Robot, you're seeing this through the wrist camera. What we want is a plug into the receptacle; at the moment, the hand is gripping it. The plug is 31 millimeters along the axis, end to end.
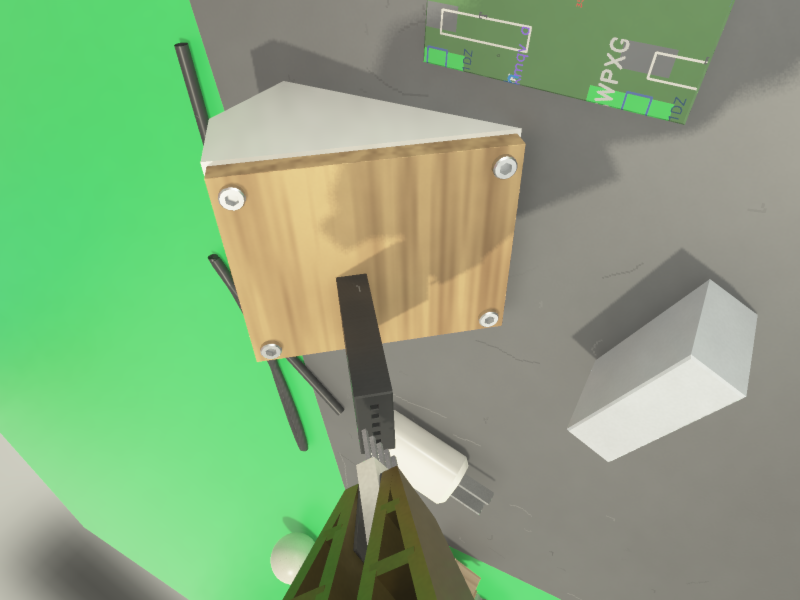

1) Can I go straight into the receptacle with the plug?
No. Twist the plug 27 degrees clockwise, as seen from its tail end. Then slide it straight in.
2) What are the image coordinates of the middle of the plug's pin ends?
[379, 444]
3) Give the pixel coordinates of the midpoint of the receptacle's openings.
[376, 425]
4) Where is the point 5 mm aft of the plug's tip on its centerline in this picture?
[382, 462]
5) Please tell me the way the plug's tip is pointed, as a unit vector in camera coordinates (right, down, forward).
[-0.18, -0.64, 0.74]
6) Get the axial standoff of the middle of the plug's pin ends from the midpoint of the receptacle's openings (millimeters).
5.3 mm
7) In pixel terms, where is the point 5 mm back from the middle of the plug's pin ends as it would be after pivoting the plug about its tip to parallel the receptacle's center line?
[382, 462]
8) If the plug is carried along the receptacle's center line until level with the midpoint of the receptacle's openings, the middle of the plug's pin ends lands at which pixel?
[376, 425]
